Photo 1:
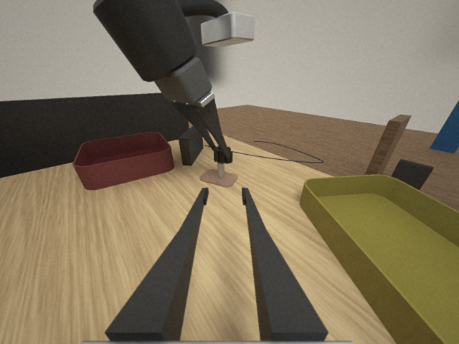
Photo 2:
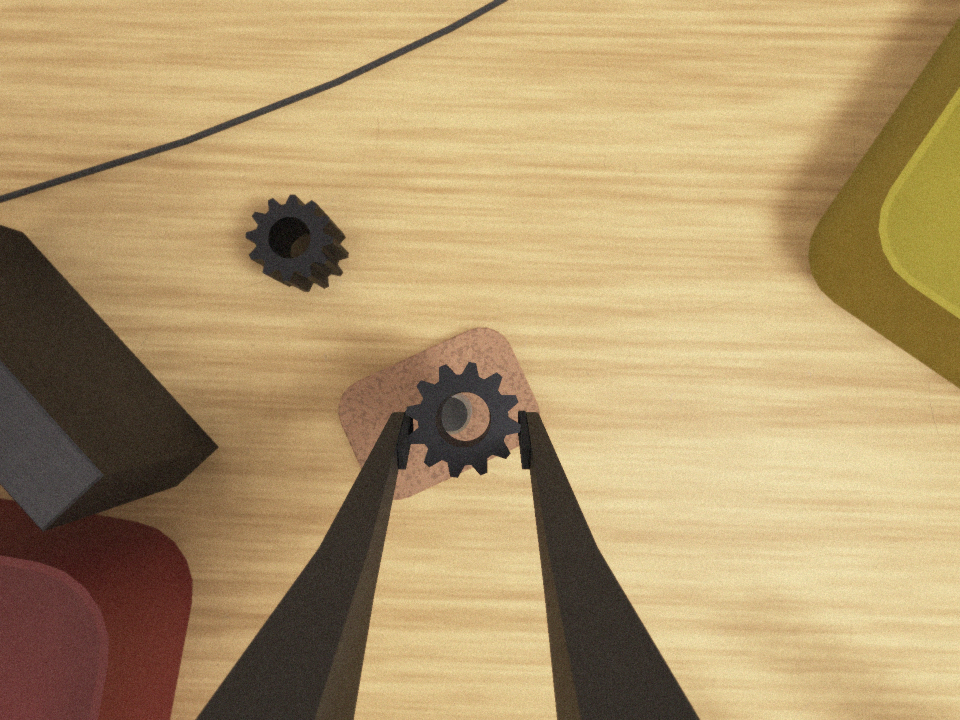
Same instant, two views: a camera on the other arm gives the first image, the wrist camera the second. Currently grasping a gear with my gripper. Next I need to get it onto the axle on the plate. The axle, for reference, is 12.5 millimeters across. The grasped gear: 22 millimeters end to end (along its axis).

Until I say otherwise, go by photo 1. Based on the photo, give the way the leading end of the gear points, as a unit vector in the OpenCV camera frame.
[-0.02, 0.88, 0.47]
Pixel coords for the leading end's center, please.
(222, 159)
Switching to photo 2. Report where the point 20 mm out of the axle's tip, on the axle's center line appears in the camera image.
(446, 418)
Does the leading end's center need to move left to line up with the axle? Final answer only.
Yes
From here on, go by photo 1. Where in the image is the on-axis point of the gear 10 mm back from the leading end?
(222, 154)
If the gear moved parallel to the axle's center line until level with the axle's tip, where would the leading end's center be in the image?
(222, 163)
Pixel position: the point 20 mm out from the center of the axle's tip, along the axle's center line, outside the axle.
(220, 152)
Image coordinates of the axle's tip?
(220, 162)
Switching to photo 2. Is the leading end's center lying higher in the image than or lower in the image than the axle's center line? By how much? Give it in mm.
0.2 mm lower
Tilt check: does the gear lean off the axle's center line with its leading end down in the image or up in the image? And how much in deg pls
1° down
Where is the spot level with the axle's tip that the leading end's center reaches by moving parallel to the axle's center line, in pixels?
(466, 415)
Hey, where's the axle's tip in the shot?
(450, 414)
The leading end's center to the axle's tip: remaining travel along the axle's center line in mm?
6.7 mm
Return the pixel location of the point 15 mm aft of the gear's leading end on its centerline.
(464, 418)
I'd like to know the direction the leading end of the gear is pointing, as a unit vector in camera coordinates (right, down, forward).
[0.00, 0.07, 1.00]
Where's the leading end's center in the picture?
(465, 416)
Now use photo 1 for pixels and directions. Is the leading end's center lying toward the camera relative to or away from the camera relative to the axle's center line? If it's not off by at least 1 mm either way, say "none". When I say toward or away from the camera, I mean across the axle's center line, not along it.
Toward
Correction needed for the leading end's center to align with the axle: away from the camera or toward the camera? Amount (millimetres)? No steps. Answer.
4.0 mm away
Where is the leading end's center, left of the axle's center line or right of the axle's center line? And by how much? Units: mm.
2.8 mm right
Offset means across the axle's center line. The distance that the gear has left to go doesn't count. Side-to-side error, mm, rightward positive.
2.8 mm
